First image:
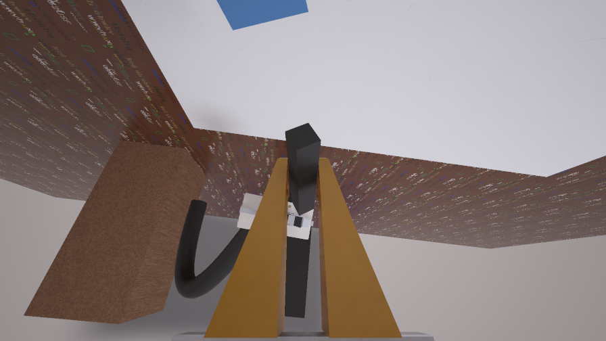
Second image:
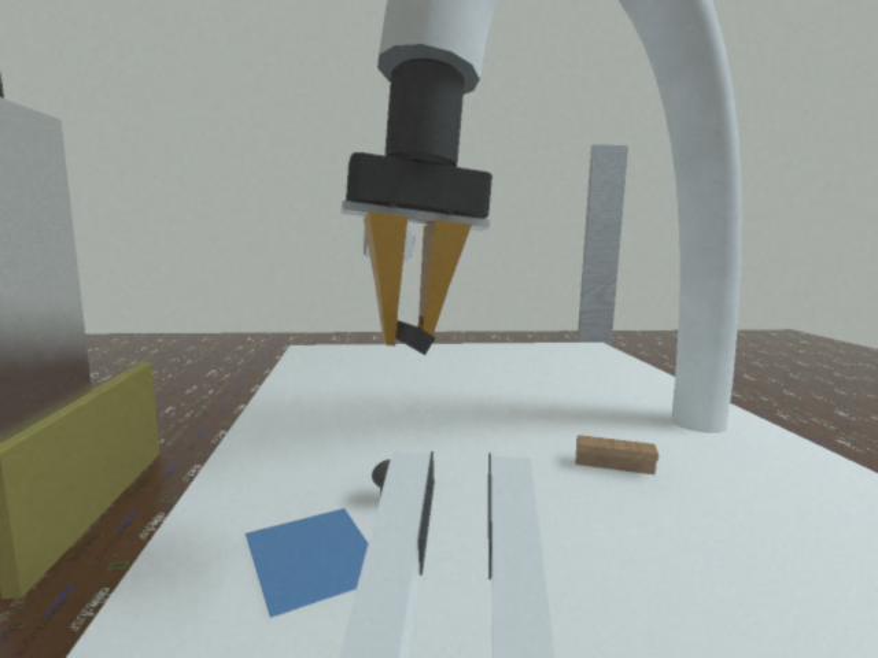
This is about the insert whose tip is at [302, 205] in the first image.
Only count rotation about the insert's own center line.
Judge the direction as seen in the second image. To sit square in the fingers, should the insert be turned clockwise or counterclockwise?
Counterclockwise
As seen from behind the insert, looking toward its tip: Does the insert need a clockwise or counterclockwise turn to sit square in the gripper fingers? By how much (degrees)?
Clockwise, 27 degrees
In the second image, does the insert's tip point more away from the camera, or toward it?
Toward
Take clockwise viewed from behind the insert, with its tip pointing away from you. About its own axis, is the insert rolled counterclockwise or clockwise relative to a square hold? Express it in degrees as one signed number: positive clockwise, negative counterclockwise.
-27
